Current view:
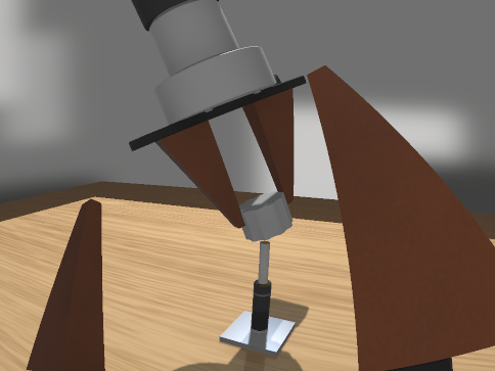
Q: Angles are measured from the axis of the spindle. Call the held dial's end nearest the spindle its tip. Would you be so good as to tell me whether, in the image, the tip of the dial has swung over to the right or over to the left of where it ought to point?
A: It has swung 20° over to the right.
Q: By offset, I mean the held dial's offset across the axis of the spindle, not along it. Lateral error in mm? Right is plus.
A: 2.7 mm
